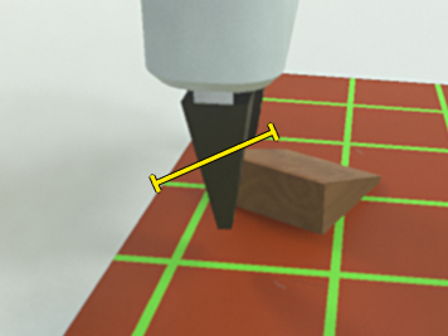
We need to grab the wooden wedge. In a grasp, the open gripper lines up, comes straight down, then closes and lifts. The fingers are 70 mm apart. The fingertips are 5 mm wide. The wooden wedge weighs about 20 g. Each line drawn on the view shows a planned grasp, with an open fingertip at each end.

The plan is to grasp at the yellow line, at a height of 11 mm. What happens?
The fingers miss it, and close on air.
